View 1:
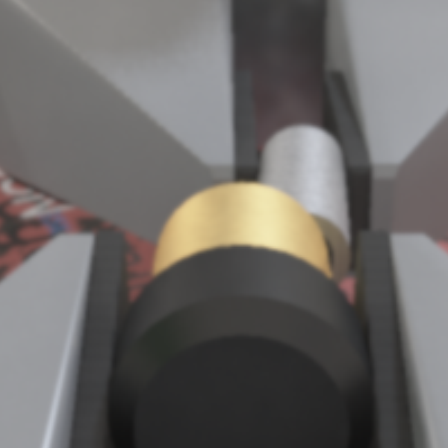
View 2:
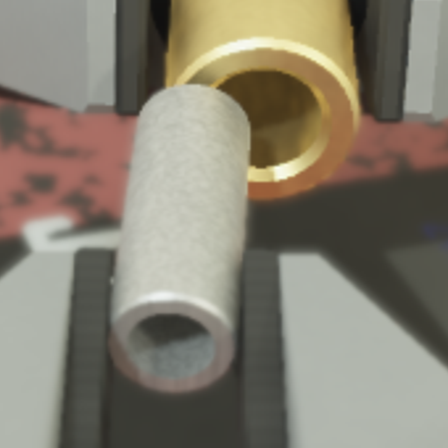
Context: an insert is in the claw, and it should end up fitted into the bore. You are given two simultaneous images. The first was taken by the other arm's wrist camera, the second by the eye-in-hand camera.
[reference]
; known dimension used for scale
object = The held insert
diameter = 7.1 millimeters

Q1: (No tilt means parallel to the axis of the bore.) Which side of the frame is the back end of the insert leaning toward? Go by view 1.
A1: Right

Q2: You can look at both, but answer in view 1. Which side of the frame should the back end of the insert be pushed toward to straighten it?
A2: Left

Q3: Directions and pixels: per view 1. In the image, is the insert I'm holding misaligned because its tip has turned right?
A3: No

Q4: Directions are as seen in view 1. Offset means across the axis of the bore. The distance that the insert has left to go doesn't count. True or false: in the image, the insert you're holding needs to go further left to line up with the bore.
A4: True

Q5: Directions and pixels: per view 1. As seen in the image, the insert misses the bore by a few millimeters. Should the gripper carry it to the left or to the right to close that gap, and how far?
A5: To the left, 4.2 mm

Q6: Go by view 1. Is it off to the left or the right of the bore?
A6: right
